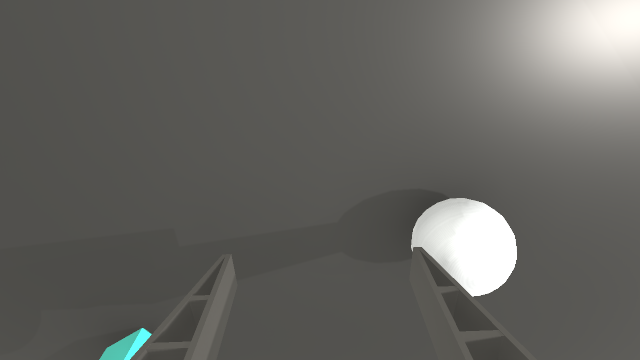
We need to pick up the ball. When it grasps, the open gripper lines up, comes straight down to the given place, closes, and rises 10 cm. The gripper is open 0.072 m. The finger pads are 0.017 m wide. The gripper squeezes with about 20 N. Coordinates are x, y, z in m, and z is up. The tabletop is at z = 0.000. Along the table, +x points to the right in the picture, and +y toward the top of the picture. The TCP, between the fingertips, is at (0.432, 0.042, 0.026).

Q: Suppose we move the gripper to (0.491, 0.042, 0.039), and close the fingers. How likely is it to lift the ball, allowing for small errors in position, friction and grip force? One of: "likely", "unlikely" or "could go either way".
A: unlikely

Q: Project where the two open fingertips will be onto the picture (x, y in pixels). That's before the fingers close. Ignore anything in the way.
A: (385, 292) and (578, 285)
